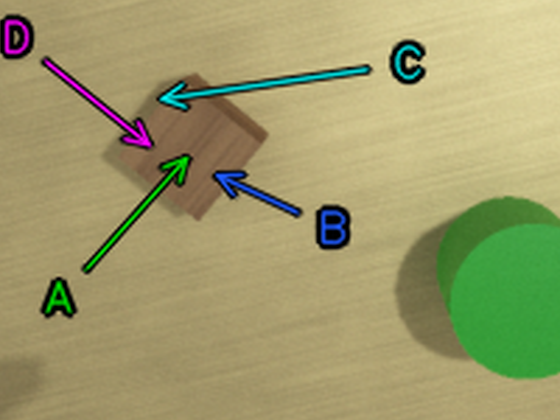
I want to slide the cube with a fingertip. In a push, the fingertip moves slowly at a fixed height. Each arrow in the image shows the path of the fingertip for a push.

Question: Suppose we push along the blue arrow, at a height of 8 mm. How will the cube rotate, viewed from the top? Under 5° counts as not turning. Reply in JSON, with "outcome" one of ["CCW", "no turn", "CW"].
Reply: {"outcome": "CW"}
